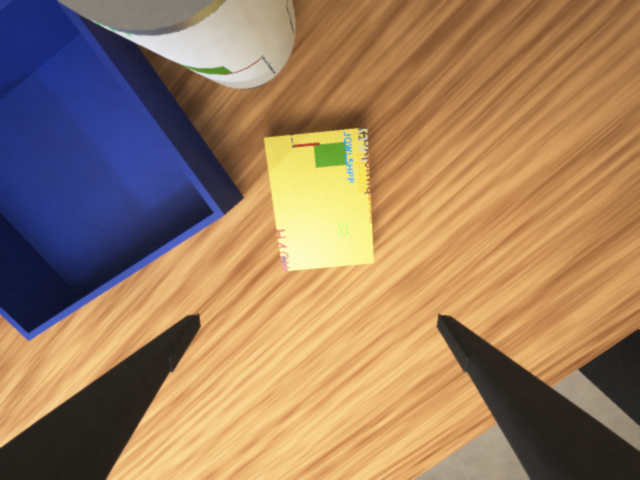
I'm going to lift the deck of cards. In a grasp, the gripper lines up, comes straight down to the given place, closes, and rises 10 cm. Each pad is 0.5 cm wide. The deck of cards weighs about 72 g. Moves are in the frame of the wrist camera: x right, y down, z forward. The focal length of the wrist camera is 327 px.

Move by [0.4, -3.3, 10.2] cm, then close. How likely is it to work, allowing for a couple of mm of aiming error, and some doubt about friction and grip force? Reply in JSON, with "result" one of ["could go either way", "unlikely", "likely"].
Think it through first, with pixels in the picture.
Open fingertips: [262, 231] and [387, 231]
Their height above the table: 1.3 cm
Way in: clear.
The fingers overlap it by 0.4 cm from their tips.
Width at the pads: 6.1 cm
Once gripped, the pads press on it about 5° from head-on.
Weight: about 72 g
Center of mass: [321, 201], 1.9 cm horizontally from the middle of where it's gripped
The pads can hold that.
Answer: {"result": "likely"}

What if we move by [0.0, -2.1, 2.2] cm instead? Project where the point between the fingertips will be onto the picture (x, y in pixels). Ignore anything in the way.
[319, 256]

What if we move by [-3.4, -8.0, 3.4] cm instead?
[242, 123]

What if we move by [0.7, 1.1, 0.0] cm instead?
[338, 350]
